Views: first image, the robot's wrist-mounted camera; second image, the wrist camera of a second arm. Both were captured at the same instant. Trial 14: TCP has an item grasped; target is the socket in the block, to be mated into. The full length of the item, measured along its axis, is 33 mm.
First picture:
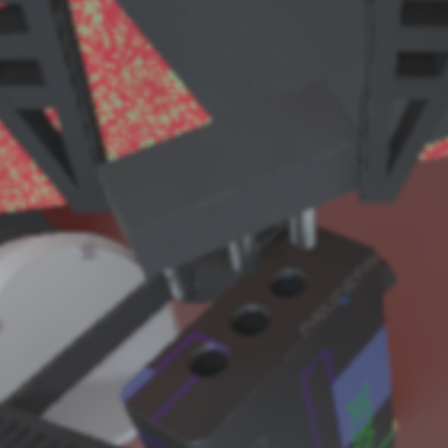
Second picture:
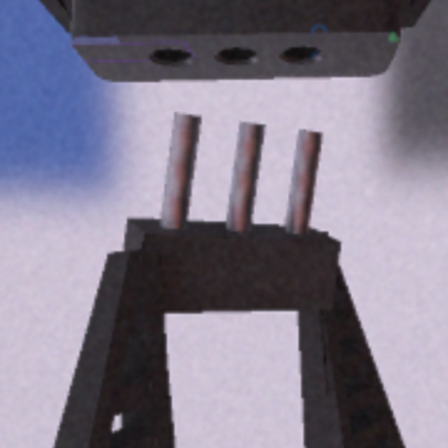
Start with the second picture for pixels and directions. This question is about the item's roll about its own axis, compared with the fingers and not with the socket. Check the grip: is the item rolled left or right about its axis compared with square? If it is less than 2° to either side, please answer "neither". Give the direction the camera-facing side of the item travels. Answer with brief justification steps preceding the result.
Across its leading end, its midline runs from (176, 112) to (320, 132)
Square in the fingers, that would run from (193, 115) to (301, 128)
So it's rolled about 24° left
=> left

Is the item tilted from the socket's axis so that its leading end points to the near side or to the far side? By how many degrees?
18° to the near side

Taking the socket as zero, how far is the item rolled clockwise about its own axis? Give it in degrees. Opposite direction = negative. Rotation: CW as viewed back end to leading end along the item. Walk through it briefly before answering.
Across its leading end, its midline runs from (176, 112) to (320, 132)
Matched to the socket, that would run from (174, 111) to (330, 134)
So it's rolled about 26° clockwise
=> +26

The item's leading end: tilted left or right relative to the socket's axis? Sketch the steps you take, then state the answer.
Leading end at (252, 123)
30 mm back along its center line: (229, 284)
If it were straight, that would be at (255, 292)
The difference has a component of 26.4 px left
At about 5.72 px/mm, that's 26.4 / 5.72 = 4.6 mm
Its back end leans asin(4.6 / 30) = 9° that way, so its leading end points right
=> right

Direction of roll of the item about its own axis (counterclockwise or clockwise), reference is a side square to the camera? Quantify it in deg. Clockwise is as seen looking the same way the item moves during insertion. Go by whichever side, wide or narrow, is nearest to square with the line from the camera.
22° clockwise
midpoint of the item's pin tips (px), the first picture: (246, 263)
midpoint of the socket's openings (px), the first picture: (250, 320)
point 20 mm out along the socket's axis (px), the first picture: (228, 242)
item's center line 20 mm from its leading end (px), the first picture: (237, 201)
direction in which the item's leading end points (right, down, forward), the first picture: [-0.05, 0.39, 0.92]
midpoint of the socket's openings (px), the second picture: (237, 56)
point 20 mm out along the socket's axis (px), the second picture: (238, 161)
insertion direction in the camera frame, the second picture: [-0.04, -0.97, 0.24]
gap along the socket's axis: 12.9 mm
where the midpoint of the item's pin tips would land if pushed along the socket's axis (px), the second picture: (251, 56)
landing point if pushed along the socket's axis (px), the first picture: (258, 311)

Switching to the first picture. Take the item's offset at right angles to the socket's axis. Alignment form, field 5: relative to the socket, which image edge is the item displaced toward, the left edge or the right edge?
Right edge

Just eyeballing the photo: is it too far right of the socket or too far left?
It's too far right.
